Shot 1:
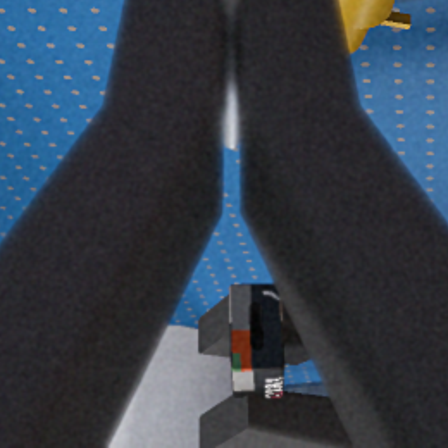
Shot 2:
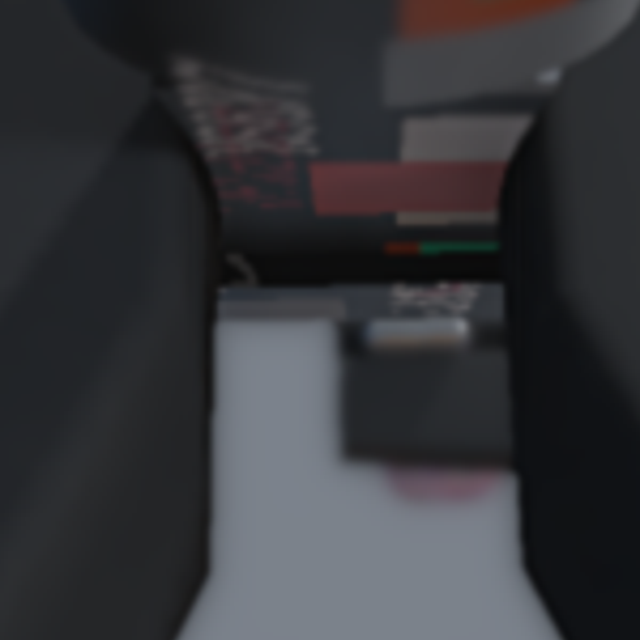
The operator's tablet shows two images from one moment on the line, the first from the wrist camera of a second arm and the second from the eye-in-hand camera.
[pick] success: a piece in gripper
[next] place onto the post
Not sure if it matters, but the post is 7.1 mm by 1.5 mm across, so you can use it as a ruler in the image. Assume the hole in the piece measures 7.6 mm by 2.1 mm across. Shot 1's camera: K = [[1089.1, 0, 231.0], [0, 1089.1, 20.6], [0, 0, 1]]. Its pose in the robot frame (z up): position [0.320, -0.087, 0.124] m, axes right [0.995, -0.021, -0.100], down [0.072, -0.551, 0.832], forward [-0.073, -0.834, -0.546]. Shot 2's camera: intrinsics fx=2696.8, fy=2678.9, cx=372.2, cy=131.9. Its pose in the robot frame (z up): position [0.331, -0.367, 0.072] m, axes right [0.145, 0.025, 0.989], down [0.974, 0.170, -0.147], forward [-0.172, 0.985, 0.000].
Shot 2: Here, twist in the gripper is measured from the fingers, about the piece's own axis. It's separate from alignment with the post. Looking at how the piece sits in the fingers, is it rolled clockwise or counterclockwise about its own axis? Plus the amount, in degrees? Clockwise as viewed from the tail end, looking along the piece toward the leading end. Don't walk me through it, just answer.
0.0°

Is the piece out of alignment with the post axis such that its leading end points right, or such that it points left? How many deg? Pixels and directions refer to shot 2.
Left, 2.4°

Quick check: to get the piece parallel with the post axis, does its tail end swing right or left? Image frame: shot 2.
Left

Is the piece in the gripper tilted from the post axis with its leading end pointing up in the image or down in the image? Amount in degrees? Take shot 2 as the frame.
Up, 1.1°

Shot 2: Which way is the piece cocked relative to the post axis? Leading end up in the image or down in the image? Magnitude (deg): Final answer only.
Up, 1.1°

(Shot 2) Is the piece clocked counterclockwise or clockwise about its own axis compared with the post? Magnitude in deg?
Clockwise, 1.4°

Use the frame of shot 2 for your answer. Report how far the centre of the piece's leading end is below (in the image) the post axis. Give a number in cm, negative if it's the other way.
0.4

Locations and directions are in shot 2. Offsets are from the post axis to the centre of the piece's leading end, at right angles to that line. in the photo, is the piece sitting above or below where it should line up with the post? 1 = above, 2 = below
2

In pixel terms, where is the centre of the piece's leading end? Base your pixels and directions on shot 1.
(256, 325)

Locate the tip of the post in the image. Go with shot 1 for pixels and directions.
(231, 117)

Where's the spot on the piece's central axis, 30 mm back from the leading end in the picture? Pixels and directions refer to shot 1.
(256, 384)

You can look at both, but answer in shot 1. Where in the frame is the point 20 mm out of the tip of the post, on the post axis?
(231, 199)

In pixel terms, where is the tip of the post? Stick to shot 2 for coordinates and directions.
(414, 331)

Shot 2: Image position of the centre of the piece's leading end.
(359, 230)

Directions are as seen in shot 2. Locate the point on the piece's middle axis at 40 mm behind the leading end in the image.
(355, 43)

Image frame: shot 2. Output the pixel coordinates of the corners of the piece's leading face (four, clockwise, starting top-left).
(200, 141), (514, 135), (520, 319), (202, 326)

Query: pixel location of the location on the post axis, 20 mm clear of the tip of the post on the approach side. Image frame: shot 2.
(406, 293)

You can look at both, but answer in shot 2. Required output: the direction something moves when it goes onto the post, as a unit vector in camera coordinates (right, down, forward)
[0.04, 0.19, 0.98]

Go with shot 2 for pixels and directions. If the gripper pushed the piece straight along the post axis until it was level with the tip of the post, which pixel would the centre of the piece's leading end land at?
(404, 385)

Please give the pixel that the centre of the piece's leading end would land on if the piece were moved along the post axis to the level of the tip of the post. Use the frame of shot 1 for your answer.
(269, 109)
